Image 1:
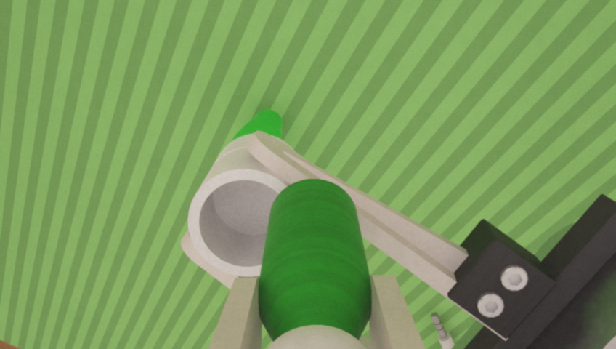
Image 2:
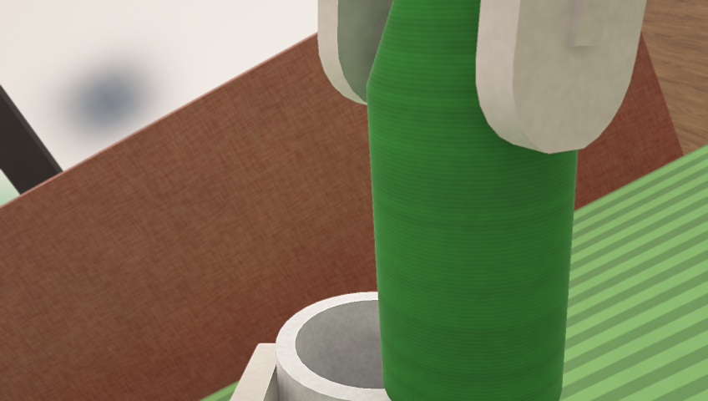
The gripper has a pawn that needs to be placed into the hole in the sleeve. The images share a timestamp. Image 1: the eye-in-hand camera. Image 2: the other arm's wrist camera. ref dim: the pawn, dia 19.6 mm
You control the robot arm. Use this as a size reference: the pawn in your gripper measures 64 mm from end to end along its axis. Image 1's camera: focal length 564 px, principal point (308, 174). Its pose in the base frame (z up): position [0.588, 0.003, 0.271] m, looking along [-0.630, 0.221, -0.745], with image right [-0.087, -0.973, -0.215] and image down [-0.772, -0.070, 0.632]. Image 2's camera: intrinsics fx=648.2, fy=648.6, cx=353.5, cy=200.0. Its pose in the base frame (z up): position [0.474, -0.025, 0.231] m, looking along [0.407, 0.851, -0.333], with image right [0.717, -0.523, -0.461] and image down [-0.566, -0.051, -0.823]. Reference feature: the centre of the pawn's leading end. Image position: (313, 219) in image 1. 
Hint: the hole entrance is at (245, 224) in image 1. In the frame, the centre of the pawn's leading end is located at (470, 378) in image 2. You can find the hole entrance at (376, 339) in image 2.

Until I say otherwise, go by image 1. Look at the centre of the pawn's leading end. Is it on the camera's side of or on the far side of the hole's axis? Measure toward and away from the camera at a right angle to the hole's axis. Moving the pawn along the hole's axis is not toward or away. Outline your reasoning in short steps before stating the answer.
Image 1: leading end at (313, 219), hole at (245, 224)
Image 2: leading end at (470, 378), hole at (376, 339)
Let g be the gap along the axis, d the offset away from image 1's camera, and s the offset to the right in image 1
s ≈ 14.9 mm
In image 1 it looks -5.1 mm out along the axis: 0.38 g + 0.91 d - 0.14 s = -5.1
In image 2 it looks -4.3 mm out along the axis: 0.85 g - 0.24 d - 0.47 s = -4.3
Solving: g = 2.0 mm, d = -4.2 mm
=> Camera's side

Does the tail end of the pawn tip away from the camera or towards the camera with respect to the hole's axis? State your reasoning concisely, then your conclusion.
If it were straight, the pawn would be seen about 21° from end-on
It's seen about 24° from end-on
Its tail end leans 24 - 21 = 3° away from the camera, so its leading end points towards the camera
=> Away
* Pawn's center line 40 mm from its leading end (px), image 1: (315, 325)
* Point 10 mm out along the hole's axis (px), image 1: (240, 242)
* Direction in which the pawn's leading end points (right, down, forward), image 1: [0.00, -0.34, 0.94]
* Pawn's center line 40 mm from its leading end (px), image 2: (471, 6)
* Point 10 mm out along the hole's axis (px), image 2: (376, 269)
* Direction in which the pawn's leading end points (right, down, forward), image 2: [0.06, 0.93, 0.37]
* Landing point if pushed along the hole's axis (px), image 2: (469, 393)
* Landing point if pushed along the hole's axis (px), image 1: (313, 215)
